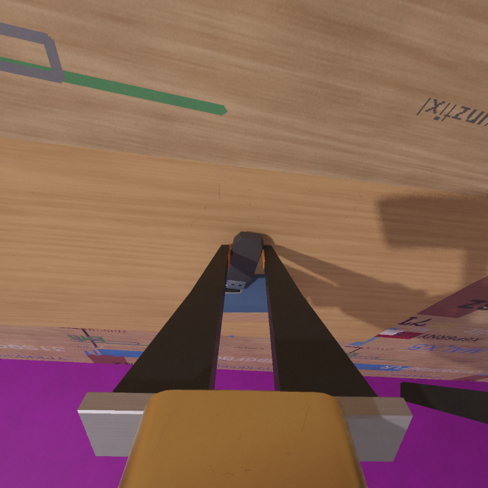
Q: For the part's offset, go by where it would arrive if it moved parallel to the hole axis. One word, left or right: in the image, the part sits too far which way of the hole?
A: right

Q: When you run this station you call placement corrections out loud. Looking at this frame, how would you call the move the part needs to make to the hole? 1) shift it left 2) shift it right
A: 1

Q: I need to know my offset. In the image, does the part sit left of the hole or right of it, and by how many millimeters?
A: Right of it, 2.4 mm

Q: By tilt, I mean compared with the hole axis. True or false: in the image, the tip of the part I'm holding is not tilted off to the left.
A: False

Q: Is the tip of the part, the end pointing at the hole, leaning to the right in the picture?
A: No

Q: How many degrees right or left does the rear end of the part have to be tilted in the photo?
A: 11.7° left.

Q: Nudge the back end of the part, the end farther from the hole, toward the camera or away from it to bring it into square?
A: Toward the camera
